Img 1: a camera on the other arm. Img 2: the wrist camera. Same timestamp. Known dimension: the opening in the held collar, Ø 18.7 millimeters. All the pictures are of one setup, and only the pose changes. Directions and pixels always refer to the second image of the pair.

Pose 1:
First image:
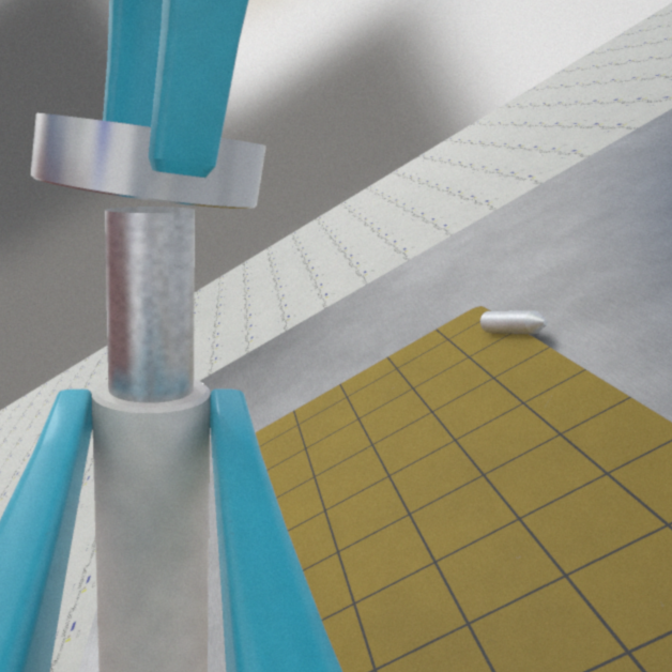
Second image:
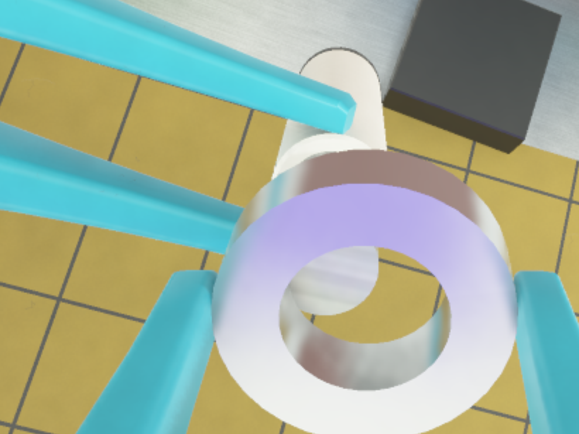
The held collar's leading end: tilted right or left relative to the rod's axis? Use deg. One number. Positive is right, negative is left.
3
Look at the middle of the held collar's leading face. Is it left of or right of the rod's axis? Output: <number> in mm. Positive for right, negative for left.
5
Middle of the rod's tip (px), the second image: (325, 266)
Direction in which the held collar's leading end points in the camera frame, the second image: [-0.02, -0.40, 0.91]

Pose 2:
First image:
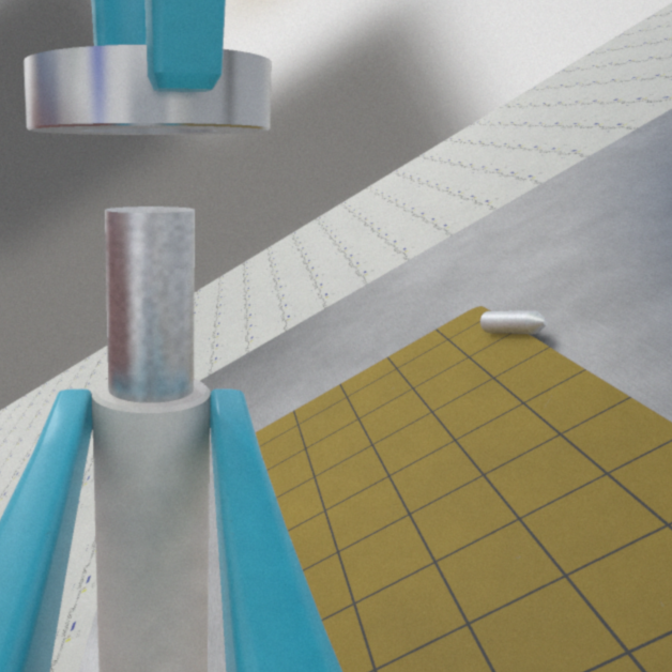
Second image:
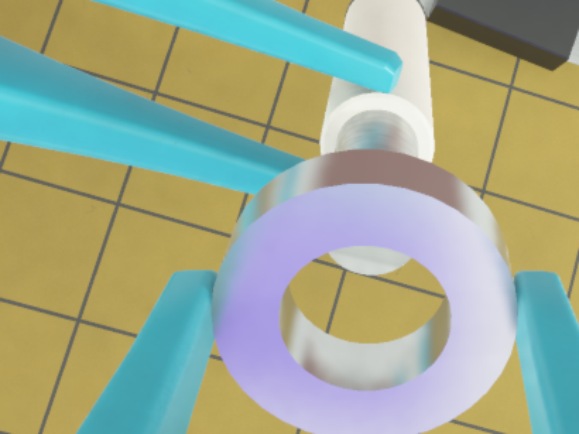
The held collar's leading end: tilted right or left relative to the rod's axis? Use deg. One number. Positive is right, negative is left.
0
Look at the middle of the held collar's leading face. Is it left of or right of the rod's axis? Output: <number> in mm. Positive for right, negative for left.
0
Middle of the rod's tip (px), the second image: (371, 232)
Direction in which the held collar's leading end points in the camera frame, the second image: [-0.02, -0.40, 0.91]

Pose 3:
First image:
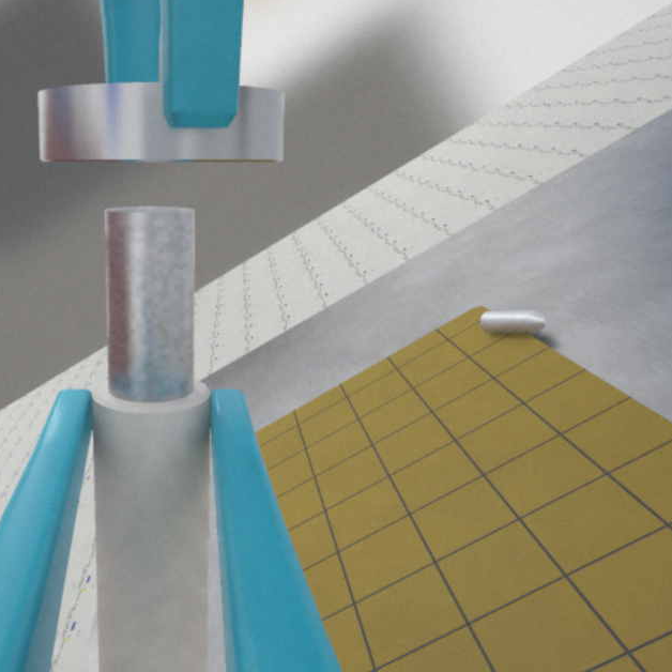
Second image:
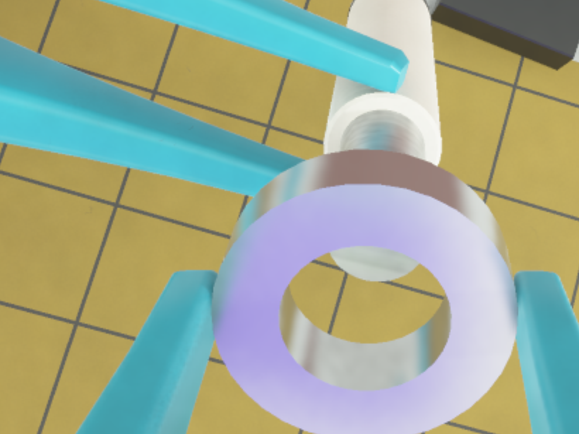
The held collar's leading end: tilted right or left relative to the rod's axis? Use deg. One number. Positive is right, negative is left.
0
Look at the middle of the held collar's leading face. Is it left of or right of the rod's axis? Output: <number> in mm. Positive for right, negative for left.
-1
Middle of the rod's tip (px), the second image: (377, 237)
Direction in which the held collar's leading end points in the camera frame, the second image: [-0.02, -0.41, 0.91]

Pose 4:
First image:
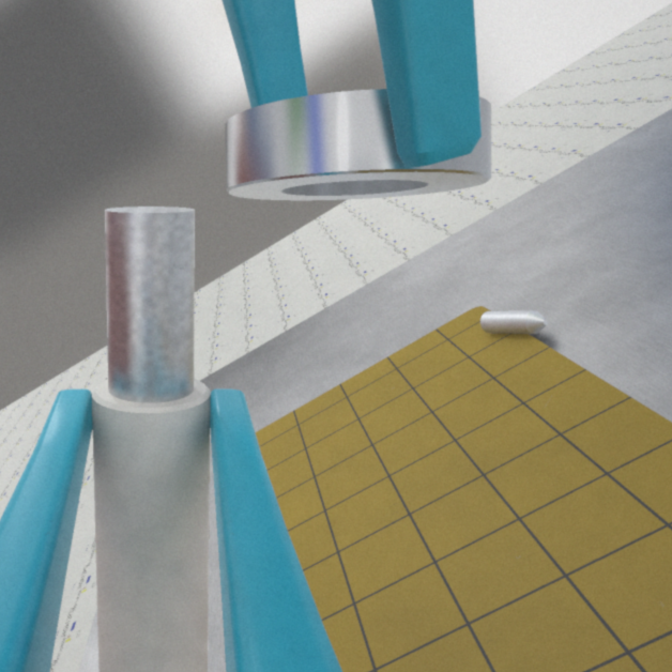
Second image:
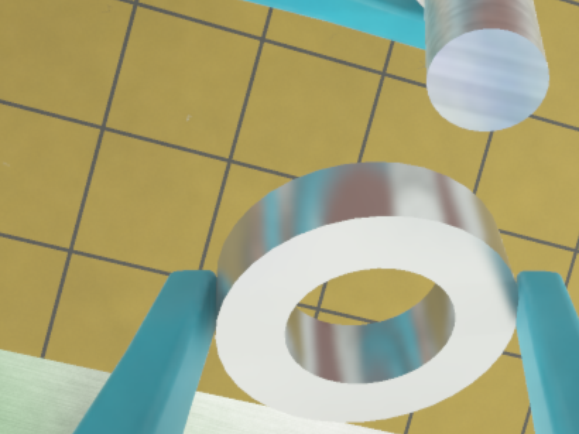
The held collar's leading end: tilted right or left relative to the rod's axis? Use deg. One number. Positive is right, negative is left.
-9
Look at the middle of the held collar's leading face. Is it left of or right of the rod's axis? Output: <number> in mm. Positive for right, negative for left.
-14
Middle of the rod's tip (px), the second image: (487, 82)
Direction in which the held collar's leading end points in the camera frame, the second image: [-0.16, -0.61, 0.77]

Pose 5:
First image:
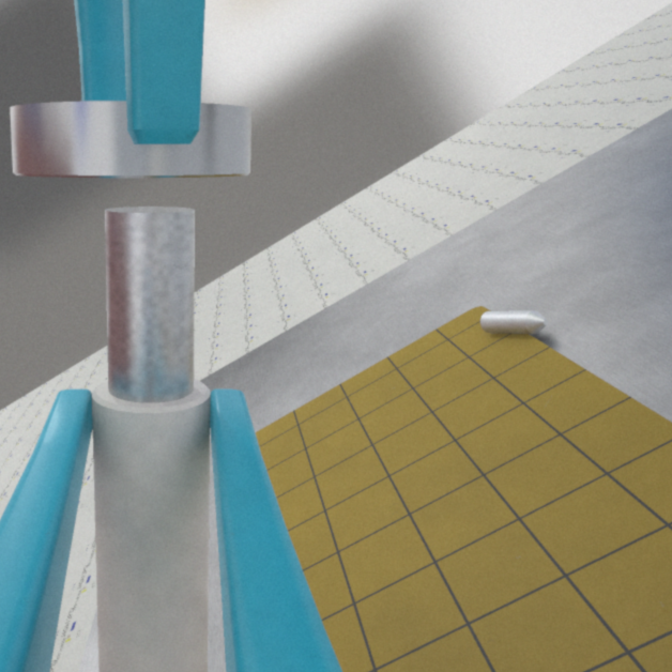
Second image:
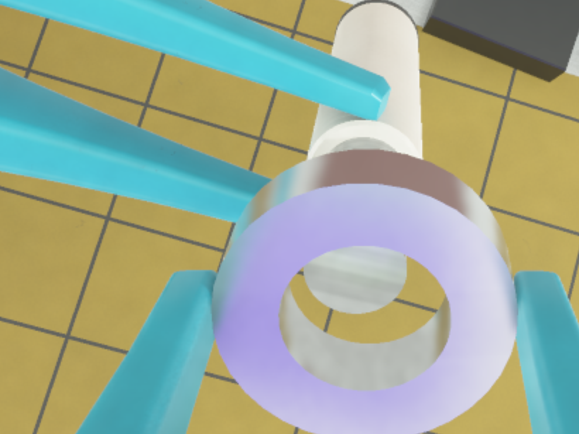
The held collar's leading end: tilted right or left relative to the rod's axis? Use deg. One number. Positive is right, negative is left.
0
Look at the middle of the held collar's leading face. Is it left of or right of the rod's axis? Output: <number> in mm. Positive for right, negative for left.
2
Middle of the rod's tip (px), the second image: (355, 270)
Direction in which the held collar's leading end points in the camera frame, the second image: [-0.01, -0.40, 0.91]
